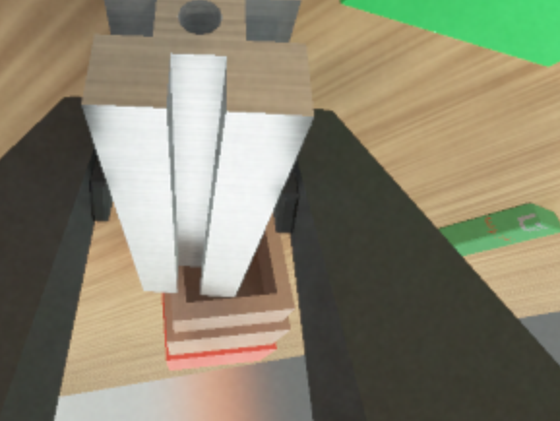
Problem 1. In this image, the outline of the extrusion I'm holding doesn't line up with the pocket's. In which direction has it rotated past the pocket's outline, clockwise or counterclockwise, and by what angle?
Clockwise, 8.9°.

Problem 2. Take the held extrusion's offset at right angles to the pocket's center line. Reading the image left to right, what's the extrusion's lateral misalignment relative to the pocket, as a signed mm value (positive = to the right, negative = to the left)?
-8.3 mm

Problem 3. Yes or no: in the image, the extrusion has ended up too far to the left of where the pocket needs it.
Yes

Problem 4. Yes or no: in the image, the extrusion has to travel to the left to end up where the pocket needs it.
No
